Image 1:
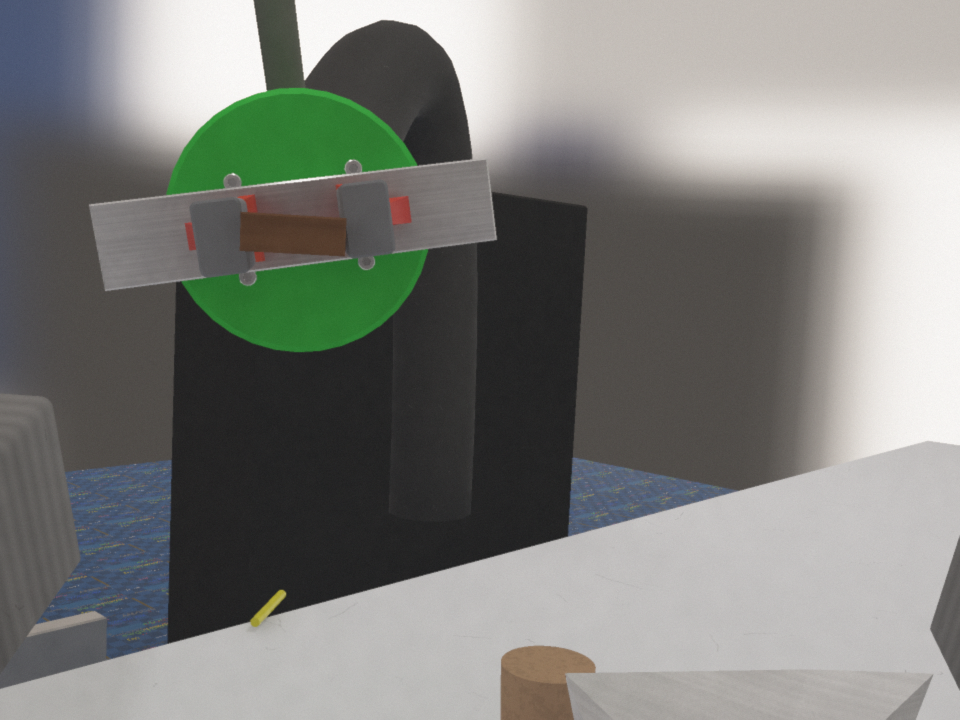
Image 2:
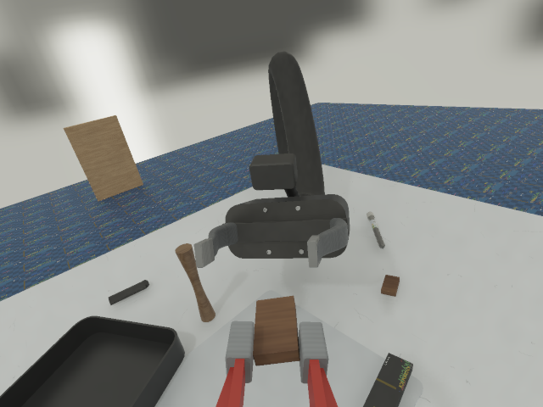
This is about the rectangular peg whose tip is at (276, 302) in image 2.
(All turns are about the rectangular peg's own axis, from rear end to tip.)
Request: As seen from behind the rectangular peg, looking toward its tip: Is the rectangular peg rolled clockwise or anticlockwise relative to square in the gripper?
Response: Anticlockwise
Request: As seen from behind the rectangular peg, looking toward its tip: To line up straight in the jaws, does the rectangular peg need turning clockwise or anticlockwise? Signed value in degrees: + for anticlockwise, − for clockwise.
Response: -10
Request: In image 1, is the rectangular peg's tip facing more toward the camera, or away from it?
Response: Toward
